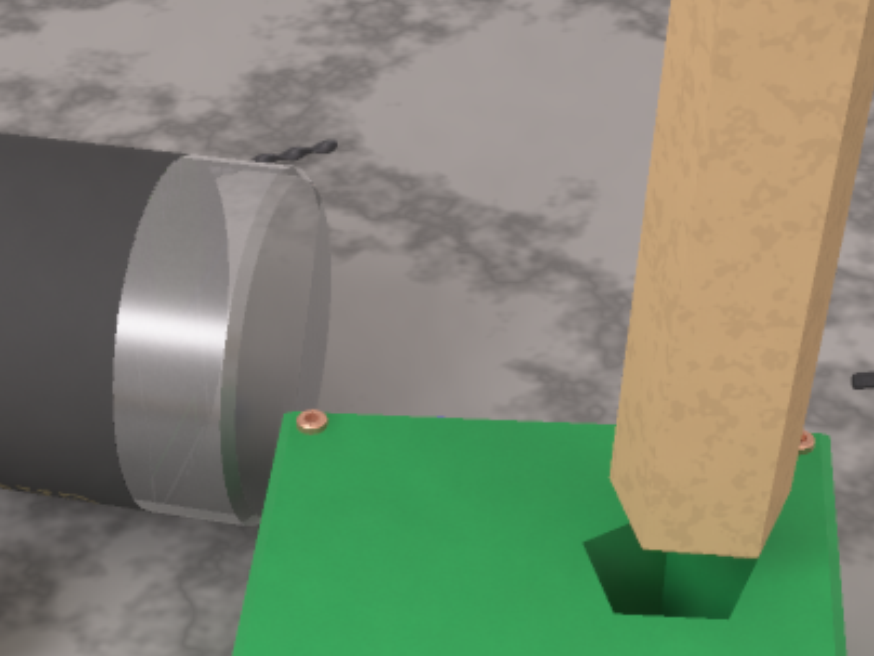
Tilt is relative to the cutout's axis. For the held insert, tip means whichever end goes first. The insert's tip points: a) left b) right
a
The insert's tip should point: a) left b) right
b
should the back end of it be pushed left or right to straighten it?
left
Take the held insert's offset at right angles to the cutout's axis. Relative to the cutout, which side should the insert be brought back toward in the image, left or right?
Left
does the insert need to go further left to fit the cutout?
yes
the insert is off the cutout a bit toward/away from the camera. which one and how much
away, 2.7 mm
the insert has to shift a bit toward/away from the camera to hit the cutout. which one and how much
toward, 2.7 mm
